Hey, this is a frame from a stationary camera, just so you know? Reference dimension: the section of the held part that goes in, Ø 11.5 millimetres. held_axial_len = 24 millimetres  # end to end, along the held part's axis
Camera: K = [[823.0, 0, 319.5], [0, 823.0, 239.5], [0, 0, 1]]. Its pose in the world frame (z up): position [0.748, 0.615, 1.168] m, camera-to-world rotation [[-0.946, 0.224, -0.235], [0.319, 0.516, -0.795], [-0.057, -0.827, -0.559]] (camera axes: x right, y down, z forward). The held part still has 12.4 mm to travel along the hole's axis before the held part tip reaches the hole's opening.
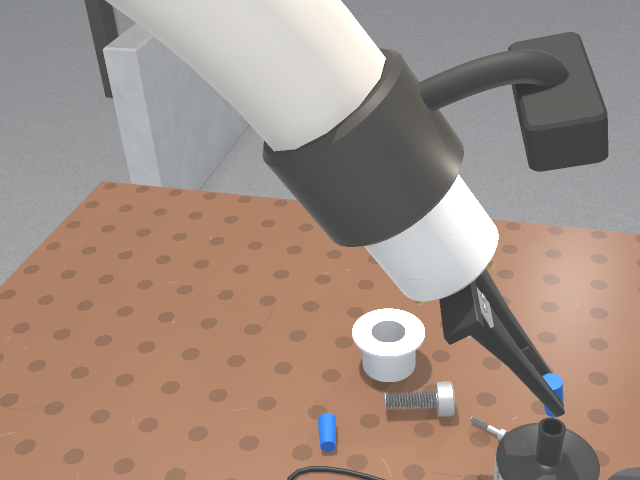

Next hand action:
Tilt the held part's back end 9° to the right and 6° further from the camera, pivoting on its leading end. Move the held part 0.7 mm nearer to the camera. Then push it straight in.

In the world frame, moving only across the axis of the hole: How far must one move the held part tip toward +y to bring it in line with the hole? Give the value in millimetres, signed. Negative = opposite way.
0.7

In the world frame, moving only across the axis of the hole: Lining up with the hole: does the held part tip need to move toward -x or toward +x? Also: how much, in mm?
0.2 mm +x

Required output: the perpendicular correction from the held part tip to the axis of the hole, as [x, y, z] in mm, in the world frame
[0.2, 0.7, 0.0]

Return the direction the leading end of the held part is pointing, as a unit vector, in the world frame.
[-0.18, 0.02, -0.98]
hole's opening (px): [552, 426]
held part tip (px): [554, 410]
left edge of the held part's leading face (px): [544, 409]
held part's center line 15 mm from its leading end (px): [552, 392]
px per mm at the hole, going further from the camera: 1.3
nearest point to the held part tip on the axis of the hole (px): [554, 411]
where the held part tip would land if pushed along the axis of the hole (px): [551, 425]
